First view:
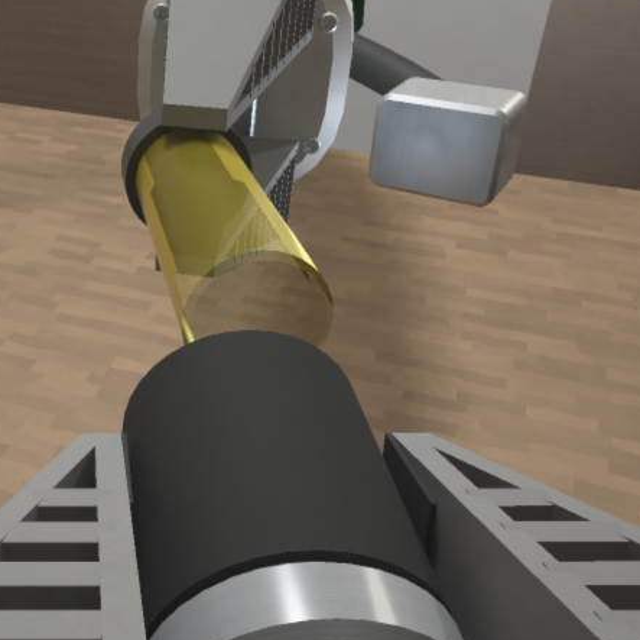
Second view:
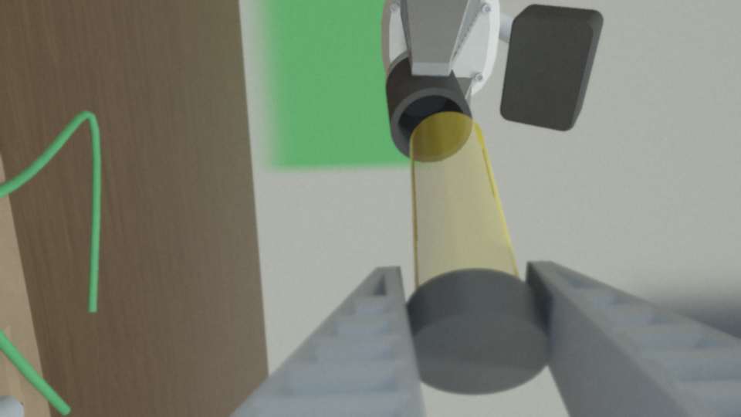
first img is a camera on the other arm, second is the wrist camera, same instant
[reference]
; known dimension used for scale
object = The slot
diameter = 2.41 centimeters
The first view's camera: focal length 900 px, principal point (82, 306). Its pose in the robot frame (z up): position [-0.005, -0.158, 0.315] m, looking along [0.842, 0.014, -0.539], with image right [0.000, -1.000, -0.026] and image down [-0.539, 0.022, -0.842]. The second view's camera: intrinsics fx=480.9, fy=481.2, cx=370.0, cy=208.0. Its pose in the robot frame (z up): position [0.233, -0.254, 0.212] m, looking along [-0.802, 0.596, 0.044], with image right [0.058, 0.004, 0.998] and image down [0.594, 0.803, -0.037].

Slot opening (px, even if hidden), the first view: (239, 429)
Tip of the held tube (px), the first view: (258, 323)
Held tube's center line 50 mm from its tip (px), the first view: (201, 204)
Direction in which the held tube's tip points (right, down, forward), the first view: [0.05, 0.45, -0.89]
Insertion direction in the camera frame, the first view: [0.00, 0.51, -0.86]
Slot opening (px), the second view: (431, 127)
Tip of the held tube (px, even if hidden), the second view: (446, 142)
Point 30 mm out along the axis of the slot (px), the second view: (443, 172)
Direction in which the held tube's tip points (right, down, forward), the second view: [0.04, -0.64, 0.77]
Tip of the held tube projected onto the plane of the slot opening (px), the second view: (436, 111)
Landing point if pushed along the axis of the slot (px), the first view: (289, 420)
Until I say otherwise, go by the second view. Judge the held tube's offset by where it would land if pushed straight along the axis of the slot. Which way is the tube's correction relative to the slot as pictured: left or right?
Left
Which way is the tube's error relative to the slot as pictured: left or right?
Right
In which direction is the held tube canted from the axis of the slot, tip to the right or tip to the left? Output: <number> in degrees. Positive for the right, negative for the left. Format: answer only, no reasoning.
5
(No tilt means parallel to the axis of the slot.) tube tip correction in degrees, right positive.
-5
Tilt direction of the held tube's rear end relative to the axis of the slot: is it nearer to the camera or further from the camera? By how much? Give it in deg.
Further, 2 degrees
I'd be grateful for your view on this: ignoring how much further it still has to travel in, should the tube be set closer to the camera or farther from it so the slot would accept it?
farther
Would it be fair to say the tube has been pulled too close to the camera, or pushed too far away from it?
pulled
